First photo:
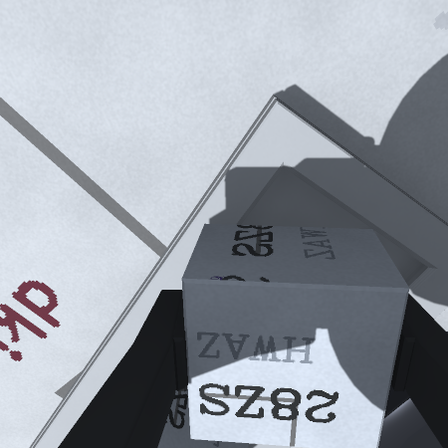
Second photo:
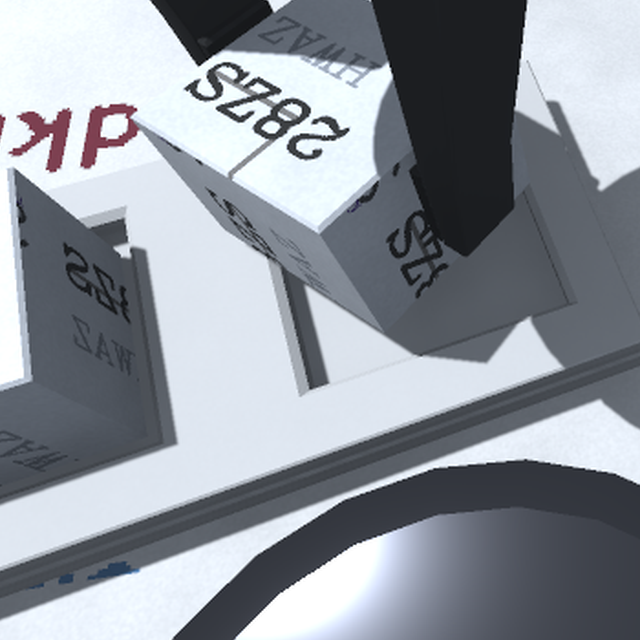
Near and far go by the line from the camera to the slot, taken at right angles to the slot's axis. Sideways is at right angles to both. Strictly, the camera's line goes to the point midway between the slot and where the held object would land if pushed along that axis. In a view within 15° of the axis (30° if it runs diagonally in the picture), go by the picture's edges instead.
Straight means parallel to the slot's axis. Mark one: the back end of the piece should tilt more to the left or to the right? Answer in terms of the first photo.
right
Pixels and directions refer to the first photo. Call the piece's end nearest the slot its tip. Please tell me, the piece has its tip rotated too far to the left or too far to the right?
Too far to the right.
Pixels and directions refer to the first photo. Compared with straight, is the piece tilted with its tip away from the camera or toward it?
It's tilted with its tip away from the camera.
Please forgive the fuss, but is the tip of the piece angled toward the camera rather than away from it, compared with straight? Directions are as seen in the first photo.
No
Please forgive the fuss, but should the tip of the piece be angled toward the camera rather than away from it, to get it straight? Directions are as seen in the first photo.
Yes
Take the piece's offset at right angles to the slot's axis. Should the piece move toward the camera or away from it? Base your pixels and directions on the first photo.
away
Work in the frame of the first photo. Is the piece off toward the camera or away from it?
toward
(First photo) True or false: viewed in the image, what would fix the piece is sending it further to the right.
True
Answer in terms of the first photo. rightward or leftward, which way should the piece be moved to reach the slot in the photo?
rightward
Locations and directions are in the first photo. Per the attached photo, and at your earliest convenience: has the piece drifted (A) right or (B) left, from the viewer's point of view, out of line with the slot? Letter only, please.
B
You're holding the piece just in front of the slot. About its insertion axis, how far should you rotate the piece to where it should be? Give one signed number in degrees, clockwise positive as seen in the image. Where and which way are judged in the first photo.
+34°
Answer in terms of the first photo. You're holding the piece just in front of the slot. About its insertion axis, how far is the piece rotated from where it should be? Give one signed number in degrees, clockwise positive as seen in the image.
-34°
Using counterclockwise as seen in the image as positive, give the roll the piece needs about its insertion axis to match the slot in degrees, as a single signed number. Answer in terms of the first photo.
-34
